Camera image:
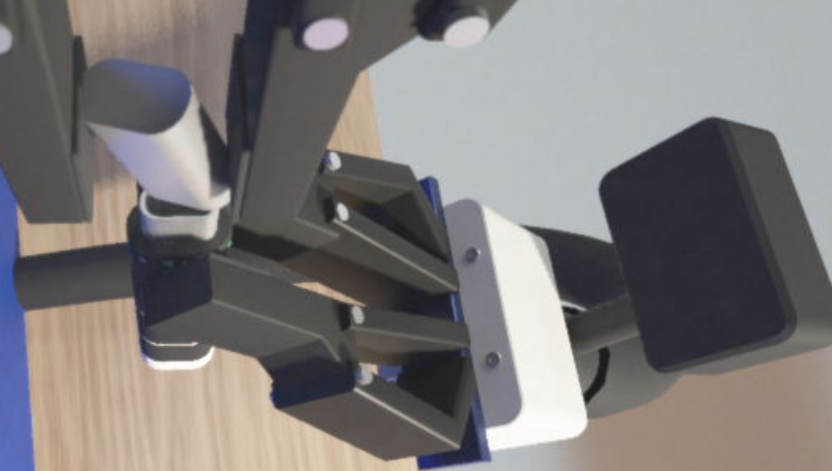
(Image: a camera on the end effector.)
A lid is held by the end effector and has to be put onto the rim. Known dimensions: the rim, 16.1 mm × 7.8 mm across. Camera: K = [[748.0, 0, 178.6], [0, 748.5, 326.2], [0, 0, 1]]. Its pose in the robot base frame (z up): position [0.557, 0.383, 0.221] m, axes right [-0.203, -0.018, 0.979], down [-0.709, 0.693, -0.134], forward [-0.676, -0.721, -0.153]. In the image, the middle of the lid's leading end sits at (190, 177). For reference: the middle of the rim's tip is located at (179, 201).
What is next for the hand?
Tilt the lid's rear end 20° right and 5° farther from the camera, pivoting on its leading end. Twist it 24° counterclockwise, as seen from its rear end. Shift the lid 2 mm left and 5 mm farther from the camera. Then guide it straight on.

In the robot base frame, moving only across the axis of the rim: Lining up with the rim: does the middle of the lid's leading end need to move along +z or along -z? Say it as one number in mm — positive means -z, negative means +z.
1

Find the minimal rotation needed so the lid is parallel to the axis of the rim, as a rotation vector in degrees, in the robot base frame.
[10, -18, -3]

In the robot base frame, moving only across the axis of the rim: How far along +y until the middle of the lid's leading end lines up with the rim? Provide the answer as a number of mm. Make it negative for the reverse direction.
-4

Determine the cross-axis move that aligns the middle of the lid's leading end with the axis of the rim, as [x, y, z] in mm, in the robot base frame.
[2.4, -4.2, -1.3]

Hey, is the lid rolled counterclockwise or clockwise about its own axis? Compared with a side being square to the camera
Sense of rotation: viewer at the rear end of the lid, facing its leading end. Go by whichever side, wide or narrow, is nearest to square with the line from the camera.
Counterclockwise

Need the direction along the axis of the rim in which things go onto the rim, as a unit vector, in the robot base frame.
[-0.87, -0.44, -0.20]

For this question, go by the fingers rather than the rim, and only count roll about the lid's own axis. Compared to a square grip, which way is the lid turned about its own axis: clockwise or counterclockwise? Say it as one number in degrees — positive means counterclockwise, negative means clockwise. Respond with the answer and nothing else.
-24
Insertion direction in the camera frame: [-0.01, 0.34, 0.94]
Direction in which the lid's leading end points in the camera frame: [0.33, 0.25, 0.91]
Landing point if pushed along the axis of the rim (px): (188, 222)
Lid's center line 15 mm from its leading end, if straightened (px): (192, 128)
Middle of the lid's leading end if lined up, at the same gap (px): (181, 154)
